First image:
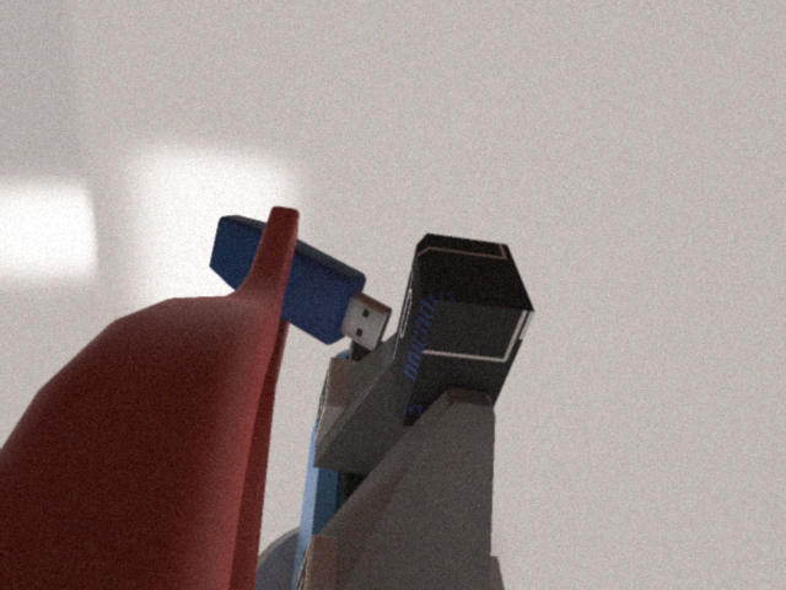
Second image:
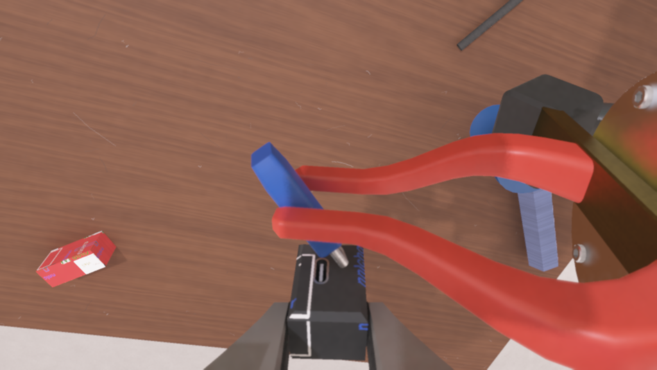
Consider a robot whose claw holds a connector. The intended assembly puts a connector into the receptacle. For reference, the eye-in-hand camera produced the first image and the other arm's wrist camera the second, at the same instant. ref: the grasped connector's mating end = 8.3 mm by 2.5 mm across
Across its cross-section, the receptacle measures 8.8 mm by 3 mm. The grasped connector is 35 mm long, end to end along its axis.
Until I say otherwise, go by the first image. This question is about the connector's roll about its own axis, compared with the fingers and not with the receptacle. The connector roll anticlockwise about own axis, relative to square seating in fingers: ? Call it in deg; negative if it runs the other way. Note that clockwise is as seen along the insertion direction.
20

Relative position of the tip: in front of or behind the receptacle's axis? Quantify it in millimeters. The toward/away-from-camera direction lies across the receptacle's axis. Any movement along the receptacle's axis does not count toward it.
in front, 4.5 mm

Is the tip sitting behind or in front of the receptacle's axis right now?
in front

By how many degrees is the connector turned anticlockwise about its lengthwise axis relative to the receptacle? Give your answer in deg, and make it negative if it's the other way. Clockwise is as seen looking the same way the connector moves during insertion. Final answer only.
15

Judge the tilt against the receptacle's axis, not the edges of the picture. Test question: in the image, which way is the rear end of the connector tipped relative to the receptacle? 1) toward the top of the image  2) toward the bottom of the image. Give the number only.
1

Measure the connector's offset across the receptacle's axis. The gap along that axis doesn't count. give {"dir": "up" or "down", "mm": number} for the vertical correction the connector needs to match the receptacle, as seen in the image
{"dir": "up", "mm": 3.2}

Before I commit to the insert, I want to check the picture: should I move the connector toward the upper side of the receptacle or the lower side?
Move it toward the upper side in the picture.

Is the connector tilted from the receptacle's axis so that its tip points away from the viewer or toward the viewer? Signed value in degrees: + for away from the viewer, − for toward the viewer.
-25

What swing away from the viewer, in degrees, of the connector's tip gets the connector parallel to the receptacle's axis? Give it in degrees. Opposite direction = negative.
25
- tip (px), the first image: [383, 330]
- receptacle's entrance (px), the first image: [406, 313]
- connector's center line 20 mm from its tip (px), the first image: [288, 277]
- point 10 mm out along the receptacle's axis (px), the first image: [348, 306]
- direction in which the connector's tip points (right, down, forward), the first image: [0.84, 0.44, -0.31]
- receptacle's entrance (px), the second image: [321, 270]
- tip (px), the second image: [342, 258]
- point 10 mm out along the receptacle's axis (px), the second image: [320, 241]
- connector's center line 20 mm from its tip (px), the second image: [298, 202]
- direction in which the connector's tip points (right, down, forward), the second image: [0.53, 0.75, 0.40]
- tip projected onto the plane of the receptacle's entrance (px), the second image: [341, 270]
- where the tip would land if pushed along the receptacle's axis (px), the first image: [408, 333]
